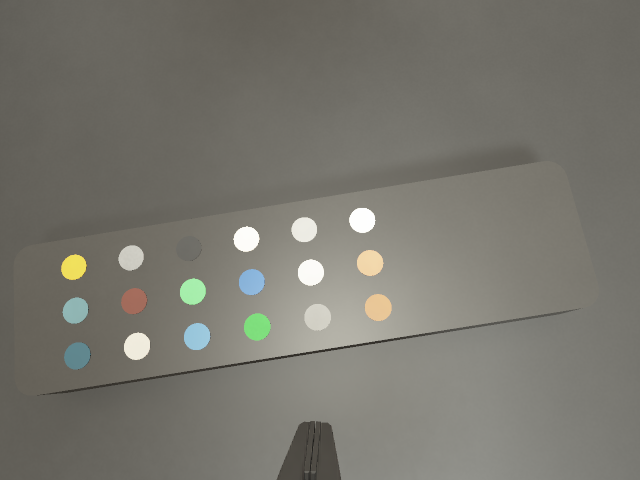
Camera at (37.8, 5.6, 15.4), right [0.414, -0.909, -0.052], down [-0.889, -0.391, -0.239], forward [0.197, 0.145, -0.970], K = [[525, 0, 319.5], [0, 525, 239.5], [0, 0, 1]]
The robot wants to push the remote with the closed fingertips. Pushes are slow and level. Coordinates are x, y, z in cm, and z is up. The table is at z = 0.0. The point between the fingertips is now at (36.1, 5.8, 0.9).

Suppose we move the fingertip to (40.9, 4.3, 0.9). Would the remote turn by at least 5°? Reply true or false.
true
